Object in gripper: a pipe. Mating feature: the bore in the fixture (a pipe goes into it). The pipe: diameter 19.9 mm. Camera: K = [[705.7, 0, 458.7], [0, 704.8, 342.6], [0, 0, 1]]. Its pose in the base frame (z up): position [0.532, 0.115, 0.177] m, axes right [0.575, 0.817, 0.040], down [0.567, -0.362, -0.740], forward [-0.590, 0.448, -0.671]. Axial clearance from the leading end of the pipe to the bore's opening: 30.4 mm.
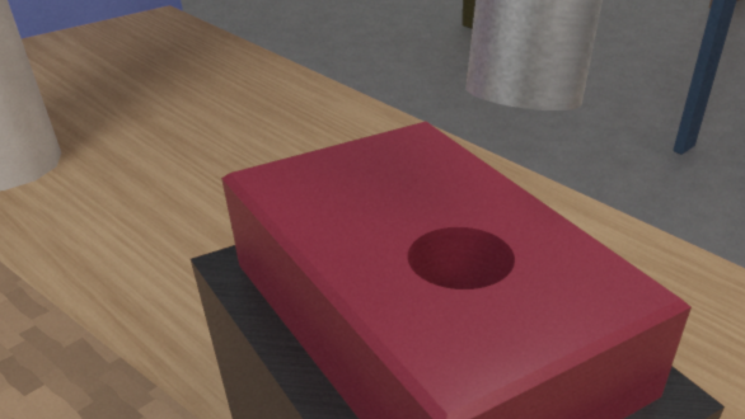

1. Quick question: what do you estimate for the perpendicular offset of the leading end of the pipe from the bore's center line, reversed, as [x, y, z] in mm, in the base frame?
[-1.6, -10.4, 0.0]

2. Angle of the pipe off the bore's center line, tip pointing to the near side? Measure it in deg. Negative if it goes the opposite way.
11

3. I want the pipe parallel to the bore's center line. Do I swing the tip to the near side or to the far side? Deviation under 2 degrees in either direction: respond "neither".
far side

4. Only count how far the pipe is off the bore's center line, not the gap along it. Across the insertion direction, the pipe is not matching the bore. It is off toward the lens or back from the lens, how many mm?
Back from the lens, 5 mm.

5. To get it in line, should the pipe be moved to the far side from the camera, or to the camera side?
To the camera side, 5 mm.

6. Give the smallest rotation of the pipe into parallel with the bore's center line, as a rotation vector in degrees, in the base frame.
[10, 7, 0]

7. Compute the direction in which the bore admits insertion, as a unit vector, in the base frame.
[0.00, 0.00, -1.00]

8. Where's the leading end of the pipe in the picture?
[523, 95]

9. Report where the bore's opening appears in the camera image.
[461, 256]

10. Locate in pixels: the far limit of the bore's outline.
[464, 227]

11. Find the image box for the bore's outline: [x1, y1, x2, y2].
[407, 227, 514, 289]

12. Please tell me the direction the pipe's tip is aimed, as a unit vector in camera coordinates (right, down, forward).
[-0.11, 0.85, 0.51]

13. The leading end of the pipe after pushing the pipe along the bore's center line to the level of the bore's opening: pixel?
[508, 244]

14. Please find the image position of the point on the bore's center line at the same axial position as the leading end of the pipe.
[469, 105]
